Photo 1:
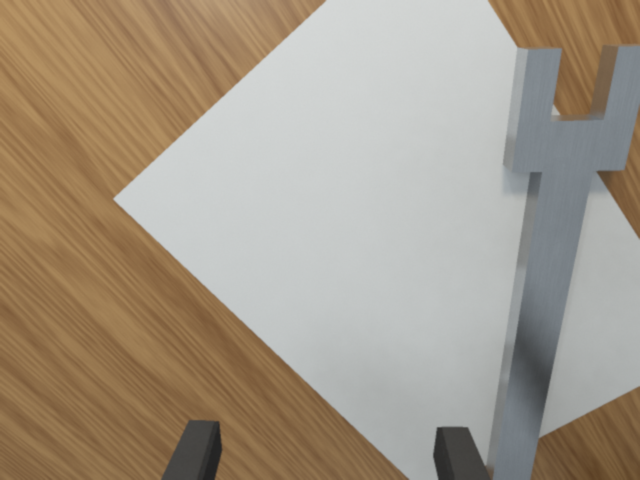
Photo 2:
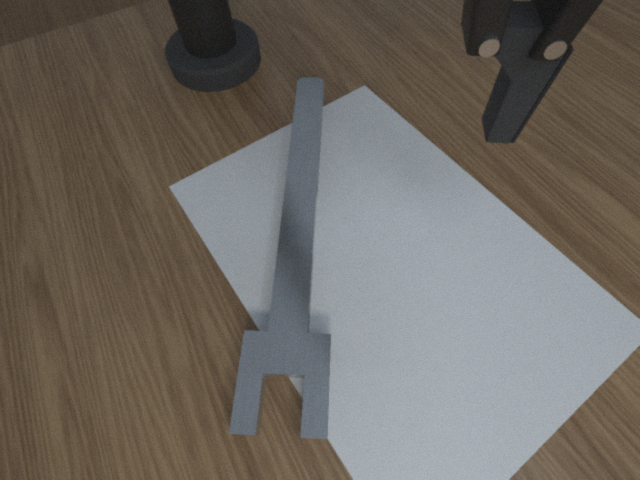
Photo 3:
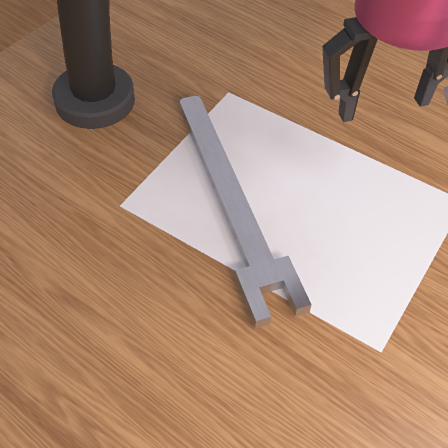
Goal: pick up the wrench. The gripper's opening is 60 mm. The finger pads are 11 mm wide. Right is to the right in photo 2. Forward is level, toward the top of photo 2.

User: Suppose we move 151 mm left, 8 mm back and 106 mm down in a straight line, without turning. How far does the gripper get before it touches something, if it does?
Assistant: All the way
